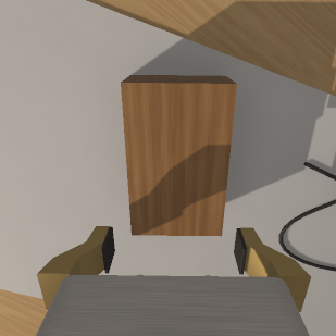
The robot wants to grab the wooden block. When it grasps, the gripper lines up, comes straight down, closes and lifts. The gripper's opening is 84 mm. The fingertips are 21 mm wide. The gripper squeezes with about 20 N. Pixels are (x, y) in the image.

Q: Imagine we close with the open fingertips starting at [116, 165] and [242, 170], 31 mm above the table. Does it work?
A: Yes.
